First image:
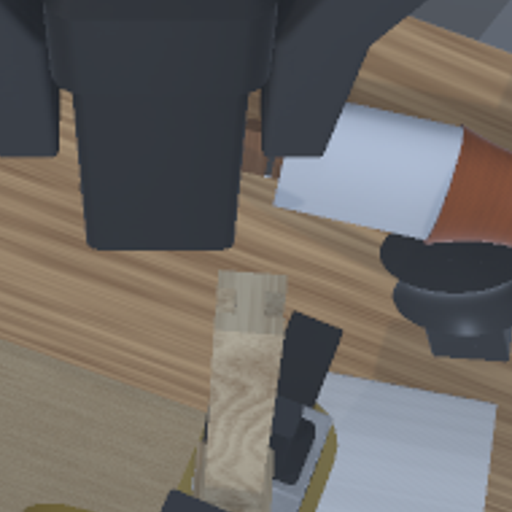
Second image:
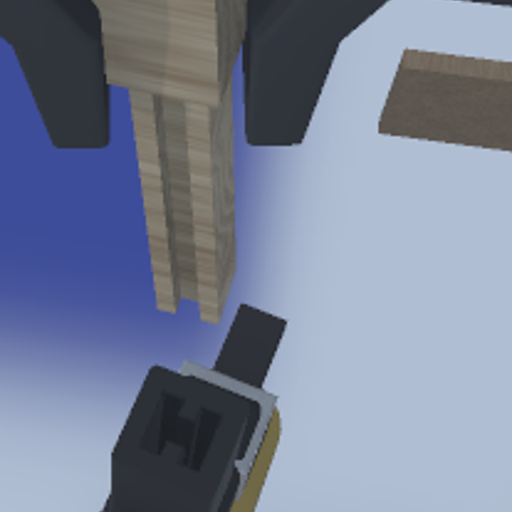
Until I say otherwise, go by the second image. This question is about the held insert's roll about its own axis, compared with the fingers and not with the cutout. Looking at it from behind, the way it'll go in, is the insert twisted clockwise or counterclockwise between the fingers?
clockwise
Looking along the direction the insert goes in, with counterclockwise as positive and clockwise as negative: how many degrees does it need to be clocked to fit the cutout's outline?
-5°
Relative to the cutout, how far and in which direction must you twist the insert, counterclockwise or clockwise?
Twist it 5° clockwise.
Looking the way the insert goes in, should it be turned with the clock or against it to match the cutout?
With it
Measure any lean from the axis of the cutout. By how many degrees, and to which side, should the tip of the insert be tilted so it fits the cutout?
6° to the left
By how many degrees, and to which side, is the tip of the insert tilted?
6° to the right
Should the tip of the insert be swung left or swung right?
It should be swung left.
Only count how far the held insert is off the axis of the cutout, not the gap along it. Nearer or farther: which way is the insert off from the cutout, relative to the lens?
Farther
